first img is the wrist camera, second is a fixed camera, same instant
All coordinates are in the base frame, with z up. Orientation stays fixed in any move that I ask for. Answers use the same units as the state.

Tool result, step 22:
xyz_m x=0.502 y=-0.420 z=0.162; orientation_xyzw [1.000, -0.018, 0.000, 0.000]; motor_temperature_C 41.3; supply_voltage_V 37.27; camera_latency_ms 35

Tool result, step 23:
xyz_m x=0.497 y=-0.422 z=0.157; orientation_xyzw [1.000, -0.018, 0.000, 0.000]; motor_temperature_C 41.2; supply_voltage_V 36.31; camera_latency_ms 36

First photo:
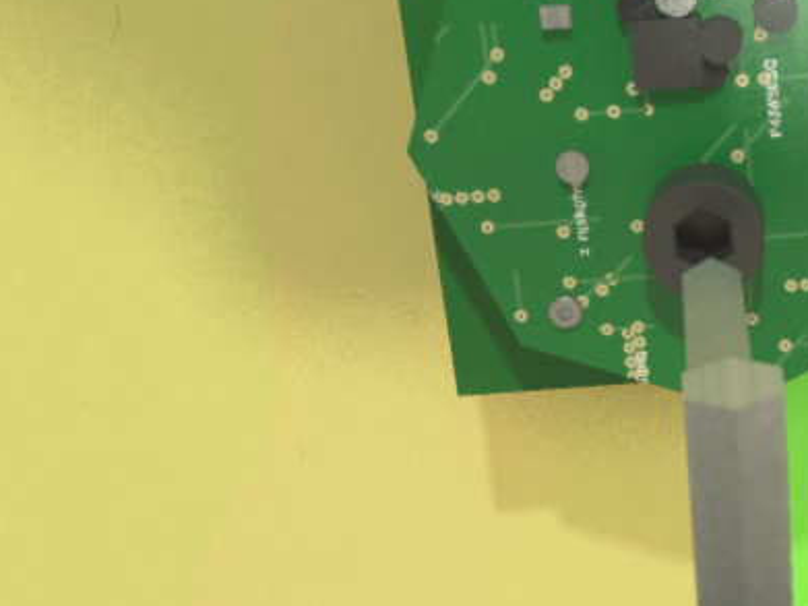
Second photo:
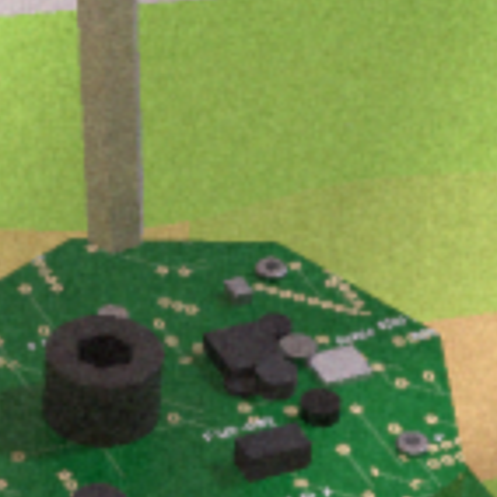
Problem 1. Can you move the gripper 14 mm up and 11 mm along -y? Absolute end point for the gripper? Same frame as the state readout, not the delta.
x=0.497 y=-0.433 z=0.171
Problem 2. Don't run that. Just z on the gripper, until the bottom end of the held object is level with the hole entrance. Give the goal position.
x=0.497 y=-0.422 z=0.138
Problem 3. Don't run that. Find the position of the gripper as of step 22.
x=0.502 y=-0.420 z=0.162
